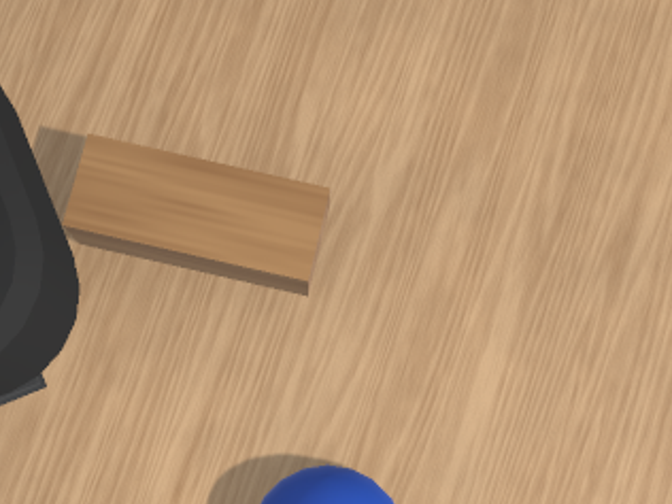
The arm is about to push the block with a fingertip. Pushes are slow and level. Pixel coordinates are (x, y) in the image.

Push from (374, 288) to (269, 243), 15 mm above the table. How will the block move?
It slides along with almost no turn.
